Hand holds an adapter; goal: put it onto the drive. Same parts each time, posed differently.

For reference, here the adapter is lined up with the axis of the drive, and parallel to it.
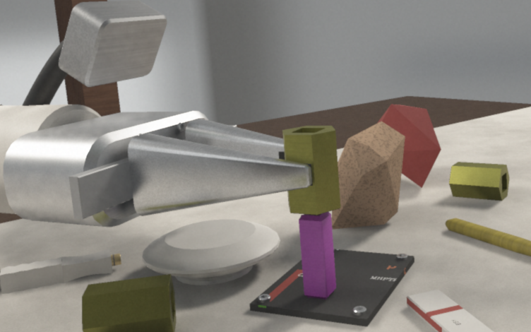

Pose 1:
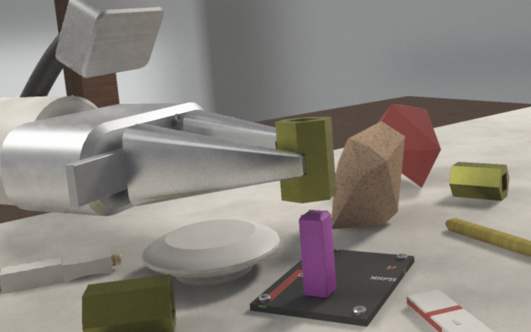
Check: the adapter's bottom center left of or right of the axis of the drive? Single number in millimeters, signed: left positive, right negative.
2.0
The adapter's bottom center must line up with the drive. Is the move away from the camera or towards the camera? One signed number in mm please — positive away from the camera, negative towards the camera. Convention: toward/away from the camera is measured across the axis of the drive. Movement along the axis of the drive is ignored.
-1.5
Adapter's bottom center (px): (309, 196)
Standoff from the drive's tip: 7.8 mm

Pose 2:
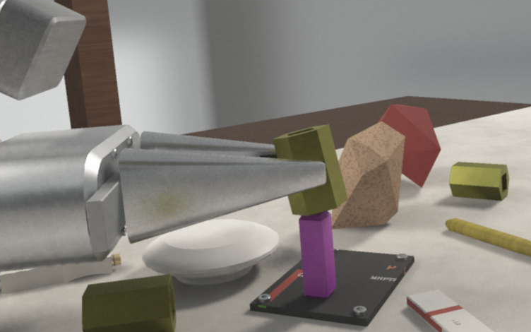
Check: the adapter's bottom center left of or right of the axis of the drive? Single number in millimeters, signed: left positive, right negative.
-3.1
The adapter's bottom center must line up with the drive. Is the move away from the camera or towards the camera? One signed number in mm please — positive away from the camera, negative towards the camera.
1.6
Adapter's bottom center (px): (320, 207)
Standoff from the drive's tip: 3.0 mm

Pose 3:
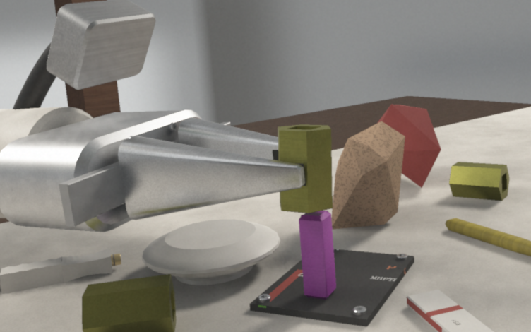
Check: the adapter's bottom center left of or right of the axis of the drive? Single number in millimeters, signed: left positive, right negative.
4.1
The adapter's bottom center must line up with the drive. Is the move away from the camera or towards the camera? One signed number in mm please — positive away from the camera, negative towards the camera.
4.3
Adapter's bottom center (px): (305, 206)
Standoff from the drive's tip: 4.9 mm

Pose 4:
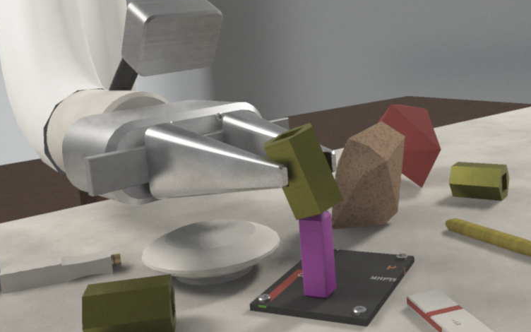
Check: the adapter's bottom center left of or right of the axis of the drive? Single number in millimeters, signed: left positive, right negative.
-2.2
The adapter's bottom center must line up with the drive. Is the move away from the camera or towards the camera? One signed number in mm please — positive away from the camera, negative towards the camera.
3.5
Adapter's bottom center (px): (318, 206)
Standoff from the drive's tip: 4.2 mm

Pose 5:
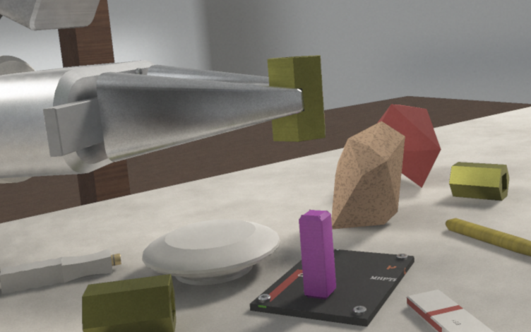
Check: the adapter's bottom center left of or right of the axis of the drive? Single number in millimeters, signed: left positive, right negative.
4.4
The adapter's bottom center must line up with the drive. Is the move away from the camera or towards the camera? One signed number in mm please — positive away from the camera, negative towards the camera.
2.5
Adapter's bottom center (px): (300, 137)
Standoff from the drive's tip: 38.8 mm

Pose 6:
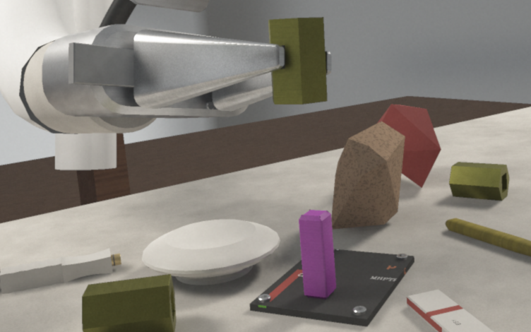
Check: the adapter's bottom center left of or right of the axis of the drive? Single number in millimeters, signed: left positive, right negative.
3.2
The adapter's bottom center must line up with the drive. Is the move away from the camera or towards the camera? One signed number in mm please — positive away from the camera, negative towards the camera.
6.3
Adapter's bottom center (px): (299, 101)
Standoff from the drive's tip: 56.5 mm
